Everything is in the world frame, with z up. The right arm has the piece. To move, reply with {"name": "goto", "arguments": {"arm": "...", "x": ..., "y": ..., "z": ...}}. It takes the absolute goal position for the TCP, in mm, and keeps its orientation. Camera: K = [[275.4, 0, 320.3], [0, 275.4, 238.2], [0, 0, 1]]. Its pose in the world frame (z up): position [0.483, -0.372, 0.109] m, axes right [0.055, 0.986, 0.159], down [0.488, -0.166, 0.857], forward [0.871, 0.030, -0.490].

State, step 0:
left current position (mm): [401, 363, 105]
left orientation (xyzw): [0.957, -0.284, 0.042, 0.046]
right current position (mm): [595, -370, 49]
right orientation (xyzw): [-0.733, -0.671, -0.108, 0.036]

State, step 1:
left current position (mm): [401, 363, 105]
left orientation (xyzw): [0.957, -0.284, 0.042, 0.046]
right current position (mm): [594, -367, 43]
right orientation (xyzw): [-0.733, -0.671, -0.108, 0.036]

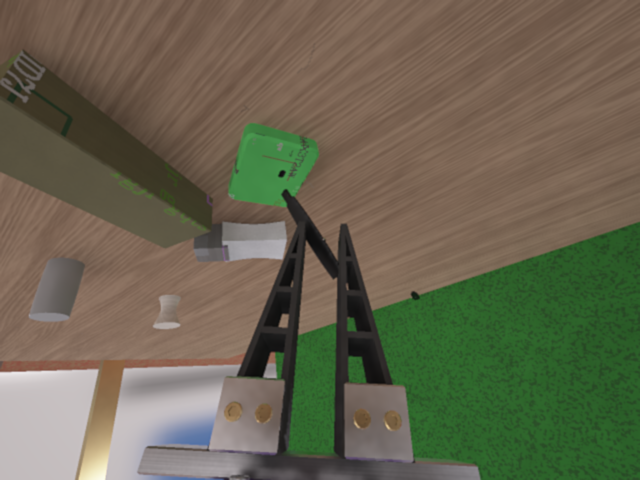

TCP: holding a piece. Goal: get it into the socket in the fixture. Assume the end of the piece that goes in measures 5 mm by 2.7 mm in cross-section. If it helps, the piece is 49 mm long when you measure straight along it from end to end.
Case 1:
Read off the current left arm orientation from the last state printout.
[0.957, -0.284, 0.042, 0.046]

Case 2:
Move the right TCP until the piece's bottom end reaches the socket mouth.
{"name": "goto", "arguments": {"arm": "right", "x": 594, "y": -367, "z": 31}}

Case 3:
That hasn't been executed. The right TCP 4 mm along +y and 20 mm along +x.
{"name": "goto", "arguments": {"arm": "right", "x": 614, "y": -363, "z": 43}}
